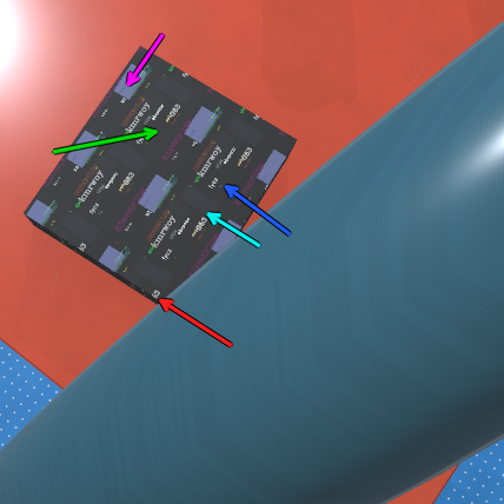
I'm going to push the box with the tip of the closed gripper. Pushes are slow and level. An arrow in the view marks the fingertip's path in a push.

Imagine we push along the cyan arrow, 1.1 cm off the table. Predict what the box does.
It slides along with almost no turn.
